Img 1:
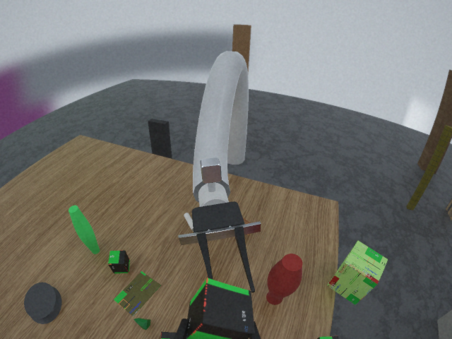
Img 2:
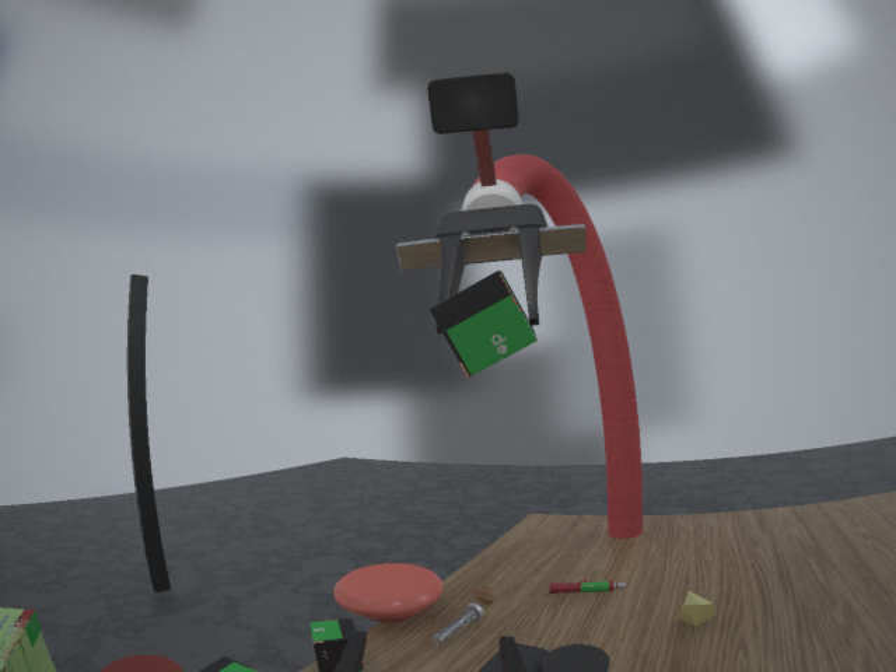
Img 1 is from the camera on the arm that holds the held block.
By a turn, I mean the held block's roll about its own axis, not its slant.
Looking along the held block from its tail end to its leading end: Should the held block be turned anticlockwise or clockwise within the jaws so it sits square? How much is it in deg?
24° anticlockwise
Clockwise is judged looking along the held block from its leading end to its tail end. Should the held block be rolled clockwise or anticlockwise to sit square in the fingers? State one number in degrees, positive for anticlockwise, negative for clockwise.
-24
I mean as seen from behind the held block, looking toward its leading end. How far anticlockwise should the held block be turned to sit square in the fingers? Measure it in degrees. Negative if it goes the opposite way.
24
